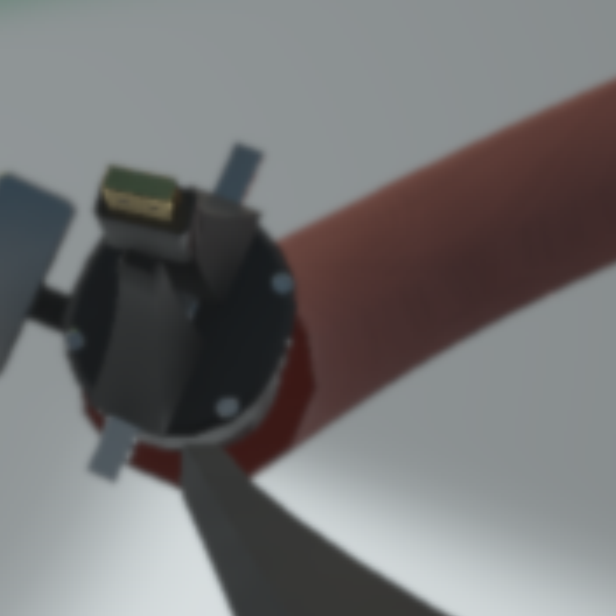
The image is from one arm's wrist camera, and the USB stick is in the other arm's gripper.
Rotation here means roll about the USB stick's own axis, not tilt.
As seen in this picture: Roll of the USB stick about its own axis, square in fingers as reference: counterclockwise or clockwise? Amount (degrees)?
9° counterclockwise
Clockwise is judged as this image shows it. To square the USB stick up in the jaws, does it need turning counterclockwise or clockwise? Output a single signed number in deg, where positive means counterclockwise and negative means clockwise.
-9
